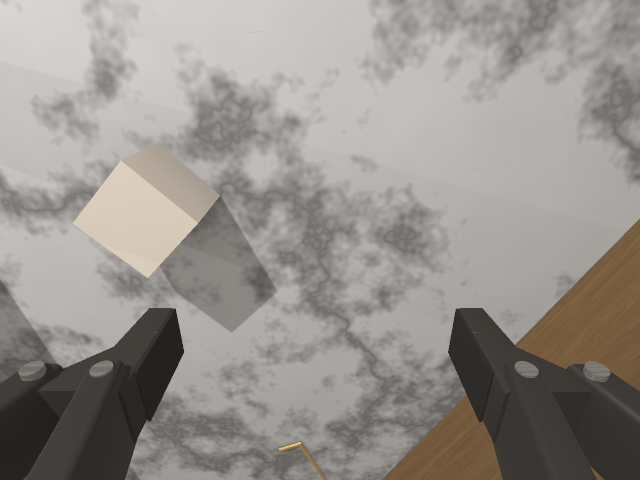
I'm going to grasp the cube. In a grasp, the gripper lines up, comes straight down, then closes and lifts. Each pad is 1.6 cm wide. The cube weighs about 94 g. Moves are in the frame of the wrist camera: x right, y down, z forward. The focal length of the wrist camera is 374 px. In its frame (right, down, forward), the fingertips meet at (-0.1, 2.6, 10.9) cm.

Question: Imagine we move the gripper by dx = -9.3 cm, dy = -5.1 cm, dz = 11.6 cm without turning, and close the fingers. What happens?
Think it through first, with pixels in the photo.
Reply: Open fingertips: (97, 199) and (228, 199)
Their height above the table: 1.5 cm
Way in: clear.
The fingers overlap it by 3.2 cm from their tips.
Width at the pads: 6.5 cm
Once gripped, the pads press on it head-on.
Weight: about 94 g
Center of mass: (153, 208), 0.2 cm horizontally from the middle of where it's gripped
The pads can hold that.
Answer: It's held firmly, and lifts cleanly.
